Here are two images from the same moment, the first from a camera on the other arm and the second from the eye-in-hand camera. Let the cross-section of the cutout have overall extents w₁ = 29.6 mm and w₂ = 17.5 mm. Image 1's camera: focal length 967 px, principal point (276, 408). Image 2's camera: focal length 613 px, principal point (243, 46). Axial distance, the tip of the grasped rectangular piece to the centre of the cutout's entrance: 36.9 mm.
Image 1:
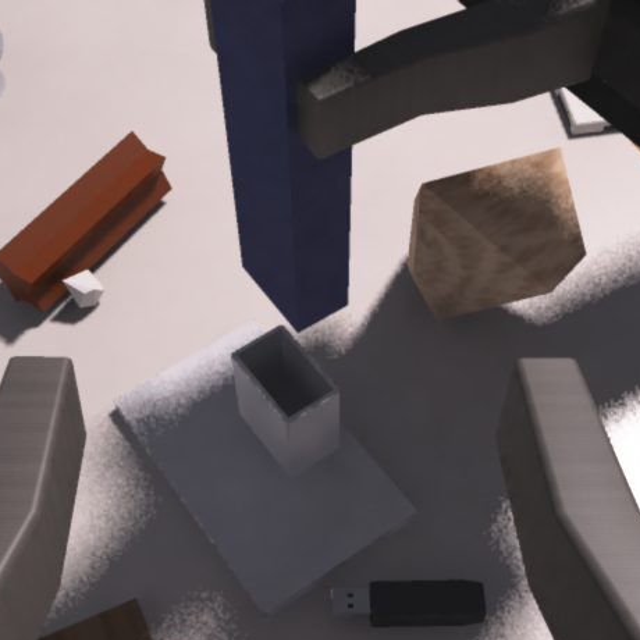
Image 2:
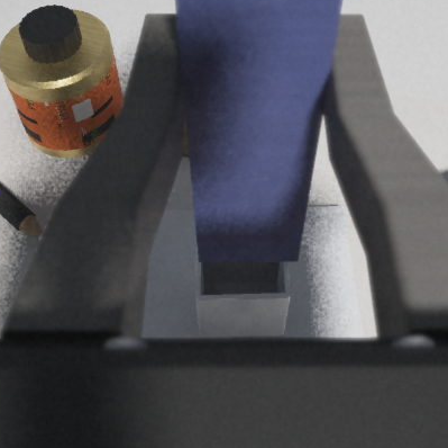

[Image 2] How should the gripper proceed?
Move the grasped rectangular piece 1 mm left and 6 mm away from the camera. Then push it straight in.

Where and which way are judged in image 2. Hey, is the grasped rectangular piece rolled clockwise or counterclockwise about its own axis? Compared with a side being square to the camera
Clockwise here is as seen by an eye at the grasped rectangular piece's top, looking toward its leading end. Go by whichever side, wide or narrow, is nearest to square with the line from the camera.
counterclockwise
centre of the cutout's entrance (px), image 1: (284, 371)
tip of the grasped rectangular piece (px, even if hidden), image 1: (294, 288)
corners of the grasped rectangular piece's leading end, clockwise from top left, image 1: (248, 270), (290, 247), (342, 306), (299, 331)
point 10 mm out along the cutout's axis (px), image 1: (283, 354)
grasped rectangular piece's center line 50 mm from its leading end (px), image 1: (288, 160)
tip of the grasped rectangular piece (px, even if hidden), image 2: (247, 236)
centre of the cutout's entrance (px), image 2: (242, 269)
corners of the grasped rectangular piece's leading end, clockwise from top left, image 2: (204, 214), (290, 214), (293, 259), (202, 260)
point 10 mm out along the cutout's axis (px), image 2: (242, 256)
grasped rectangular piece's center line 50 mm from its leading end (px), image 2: (251, 141)
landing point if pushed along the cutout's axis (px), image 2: (245, 286)
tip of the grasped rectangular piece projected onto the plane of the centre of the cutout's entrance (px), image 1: (298, 360)

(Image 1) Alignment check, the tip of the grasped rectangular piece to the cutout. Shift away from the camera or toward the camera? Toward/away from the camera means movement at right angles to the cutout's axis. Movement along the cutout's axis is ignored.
toward

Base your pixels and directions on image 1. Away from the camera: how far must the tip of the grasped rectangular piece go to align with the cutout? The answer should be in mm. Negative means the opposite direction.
-4
